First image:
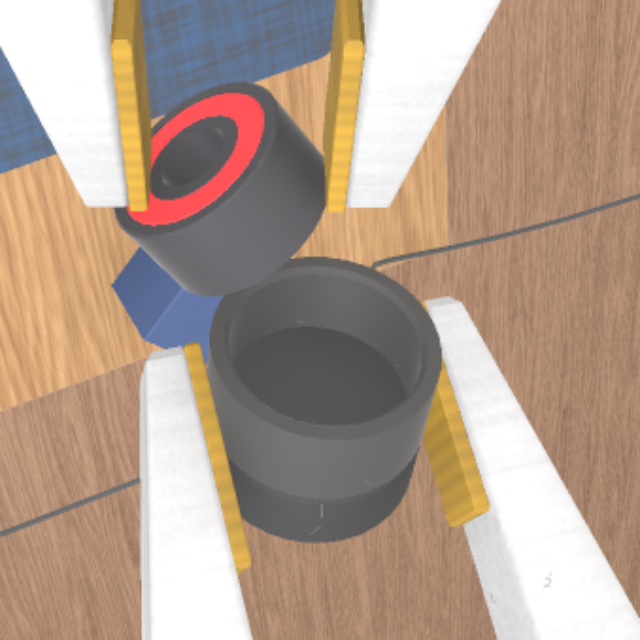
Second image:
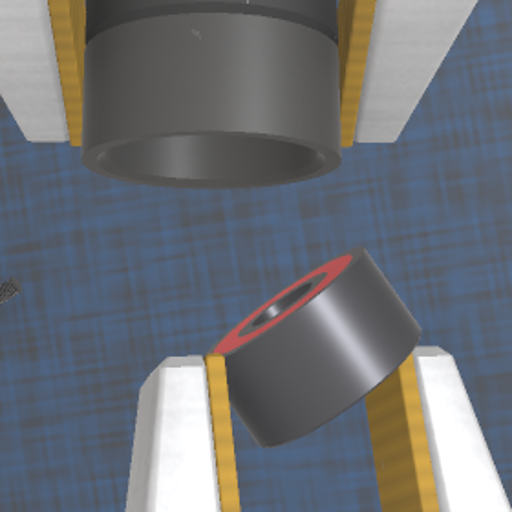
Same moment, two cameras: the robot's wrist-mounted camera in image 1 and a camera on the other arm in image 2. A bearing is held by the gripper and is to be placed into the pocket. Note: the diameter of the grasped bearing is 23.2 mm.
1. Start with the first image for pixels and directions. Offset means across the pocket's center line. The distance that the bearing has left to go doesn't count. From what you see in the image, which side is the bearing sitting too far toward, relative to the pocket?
The left

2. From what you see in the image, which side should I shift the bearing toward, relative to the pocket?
The right

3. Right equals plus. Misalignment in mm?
-11.4 mm

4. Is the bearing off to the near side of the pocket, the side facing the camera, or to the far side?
far

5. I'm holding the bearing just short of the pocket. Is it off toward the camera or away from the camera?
It's off away from the camera.

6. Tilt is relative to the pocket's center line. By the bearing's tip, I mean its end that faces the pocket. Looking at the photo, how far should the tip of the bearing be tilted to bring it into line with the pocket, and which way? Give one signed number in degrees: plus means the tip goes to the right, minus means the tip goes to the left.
-37°
